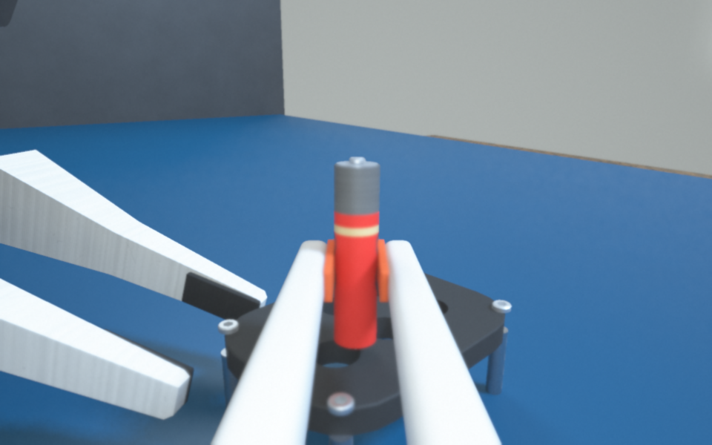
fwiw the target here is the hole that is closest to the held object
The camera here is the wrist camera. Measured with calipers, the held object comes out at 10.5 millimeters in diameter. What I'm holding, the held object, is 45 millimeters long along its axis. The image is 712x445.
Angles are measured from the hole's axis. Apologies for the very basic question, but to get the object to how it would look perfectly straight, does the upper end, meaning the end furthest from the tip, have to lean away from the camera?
No

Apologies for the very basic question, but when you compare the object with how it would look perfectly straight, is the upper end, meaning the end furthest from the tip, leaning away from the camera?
Yes

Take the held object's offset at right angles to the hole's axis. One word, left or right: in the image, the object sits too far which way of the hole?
right
